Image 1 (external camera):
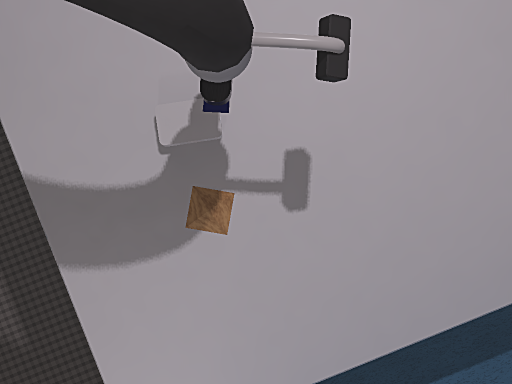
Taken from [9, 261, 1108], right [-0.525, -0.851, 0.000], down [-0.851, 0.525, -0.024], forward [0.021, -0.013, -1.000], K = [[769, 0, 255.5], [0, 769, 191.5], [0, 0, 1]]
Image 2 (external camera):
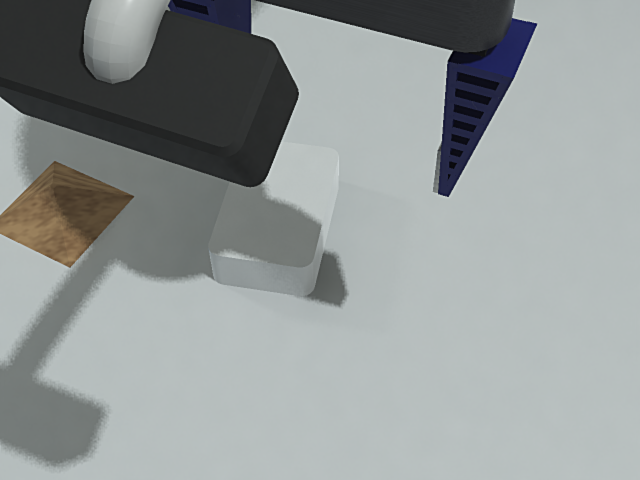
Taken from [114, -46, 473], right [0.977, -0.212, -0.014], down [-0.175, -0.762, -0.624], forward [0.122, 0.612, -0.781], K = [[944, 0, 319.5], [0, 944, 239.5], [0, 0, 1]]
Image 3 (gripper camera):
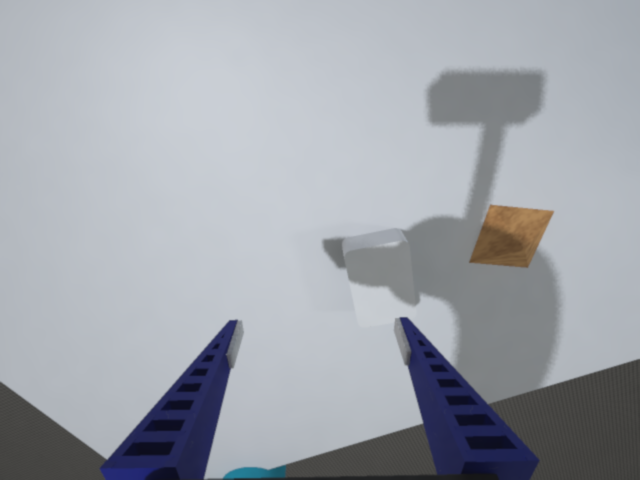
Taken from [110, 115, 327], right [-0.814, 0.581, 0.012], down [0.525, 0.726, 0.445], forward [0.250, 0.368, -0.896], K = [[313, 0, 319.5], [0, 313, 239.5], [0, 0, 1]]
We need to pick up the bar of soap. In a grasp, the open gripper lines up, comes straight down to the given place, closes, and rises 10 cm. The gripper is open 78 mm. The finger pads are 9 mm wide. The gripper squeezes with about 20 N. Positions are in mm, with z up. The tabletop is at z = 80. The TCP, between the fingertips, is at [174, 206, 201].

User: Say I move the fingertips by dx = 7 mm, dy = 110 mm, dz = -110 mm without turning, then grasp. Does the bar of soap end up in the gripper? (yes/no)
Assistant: no

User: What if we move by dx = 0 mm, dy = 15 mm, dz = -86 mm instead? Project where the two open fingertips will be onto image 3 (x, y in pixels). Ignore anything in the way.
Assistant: [278, 261] and [378, 260]

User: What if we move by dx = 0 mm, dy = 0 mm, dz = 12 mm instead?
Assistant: [238, 343] and [399, 340]
